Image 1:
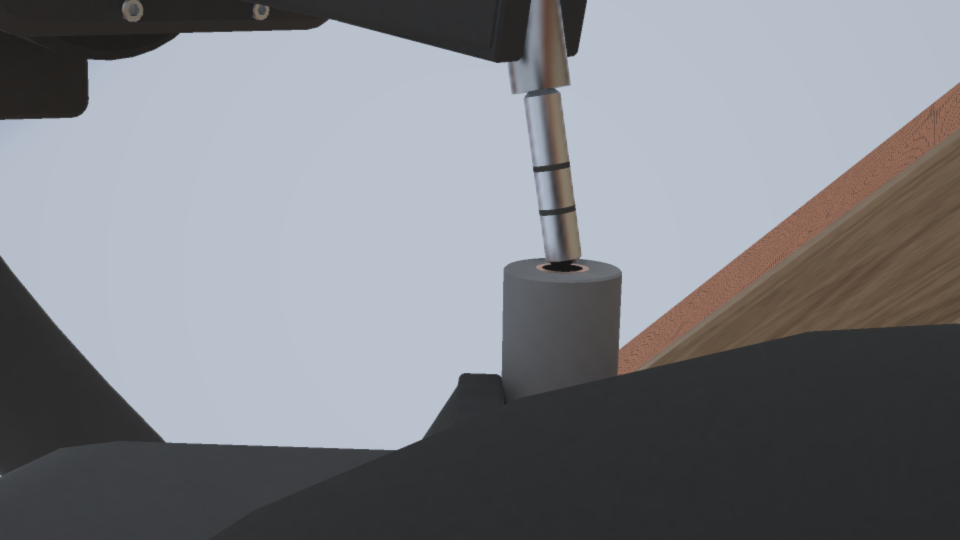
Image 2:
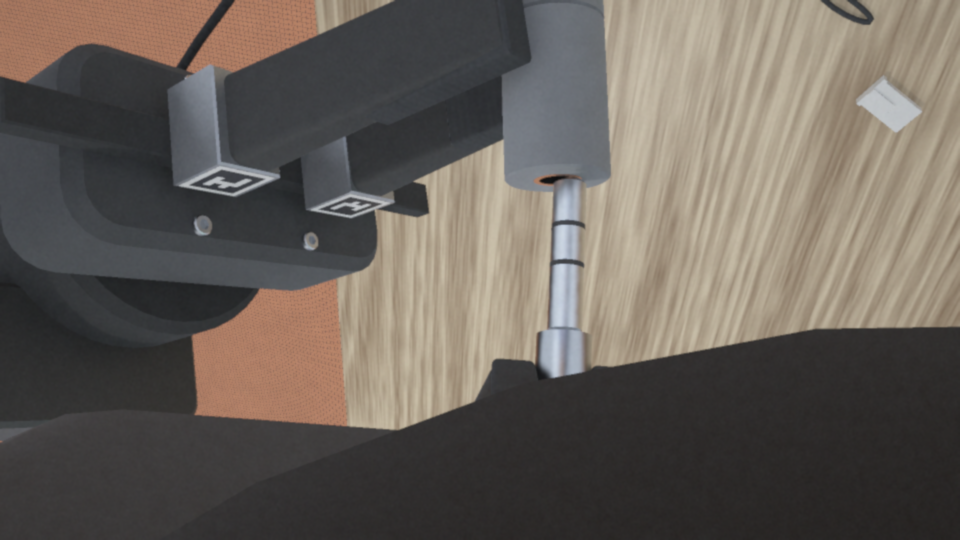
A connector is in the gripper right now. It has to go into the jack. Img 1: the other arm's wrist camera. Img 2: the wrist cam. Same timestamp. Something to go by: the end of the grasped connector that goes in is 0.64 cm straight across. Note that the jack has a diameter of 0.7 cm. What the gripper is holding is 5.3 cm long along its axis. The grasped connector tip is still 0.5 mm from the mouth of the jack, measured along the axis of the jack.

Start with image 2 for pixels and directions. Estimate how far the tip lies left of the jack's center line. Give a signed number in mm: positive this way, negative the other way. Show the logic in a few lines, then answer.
Tip at [570, 180], jack at [557, 179]
Gap along the axis ≈ 0.5 mm
Pushed straight in, it lands at [570, 178]
Its miss has a component of 12.6 px right
Scale that way ≈ 5.26 px/mm
Offset = 12.6 / 5.26 = 2.4 mm
Answer: -2.4
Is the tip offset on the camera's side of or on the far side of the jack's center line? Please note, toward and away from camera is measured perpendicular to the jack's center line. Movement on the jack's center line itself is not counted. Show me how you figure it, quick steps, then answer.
Image 2: tip at [570, 180], jack at [557, 179]
Image 1: tip at [564, 262], jack at [562, 268]
Let g be the gap along the axis, d the offset away from image 2's camera, and s the offset to the right in image 2
s ≈ 2.4 mm
In image 2 it looks 0.3 mm out along the axis: 0.97 g + 0.24 d = 0.3
In image 1 it looks 0.3 mm across the axis (right is positive): 0.91 d + 0.42 s = 0.3
Solving: g = 0.5 mm, d = -0.8 mm
Answer: Camera's side
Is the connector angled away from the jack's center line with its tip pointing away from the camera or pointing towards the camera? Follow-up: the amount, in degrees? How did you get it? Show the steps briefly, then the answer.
If it were straight, the connector would be seen about 76° from end-on
It's seen about 68° from end-on
Its back end leans 76 - 68 = 8° towards the camera, so its tip points away from the camera
Answer: Away, 8 degrees
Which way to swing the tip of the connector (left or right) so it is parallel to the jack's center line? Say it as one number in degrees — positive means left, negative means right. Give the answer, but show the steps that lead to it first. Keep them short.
Tip at [570, 180]
30 mm back along its center line: [564, 335]
If it were straight, that would be at [575, 338]
The difference has a component of 11.6 px left
At about 5.49 px/mm, that's 11.6 / 5.49 = 2.1 mm
Its back end leans asin(2.1 / 30) = 4° that way, so its tip points right
Answer: +4
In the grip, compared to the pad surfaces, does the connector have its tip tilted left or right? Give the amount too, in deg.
0 degrees
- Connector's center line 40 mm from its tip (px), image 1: [532, 29]
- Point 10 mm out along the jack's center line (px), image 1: [564, 210]
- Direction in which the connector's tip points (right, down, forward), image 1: [0.15, 0.97, 0.18]
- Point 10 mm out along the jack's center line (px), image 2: [559, 231]
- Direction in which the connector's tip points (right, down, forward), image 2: [0.06, -0.96, 0.27]
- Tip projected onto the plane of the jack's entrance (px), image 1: [564, 265]
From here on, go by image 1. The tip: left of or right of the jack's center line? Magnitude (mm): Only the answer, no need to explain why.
Right, 0.3 mm
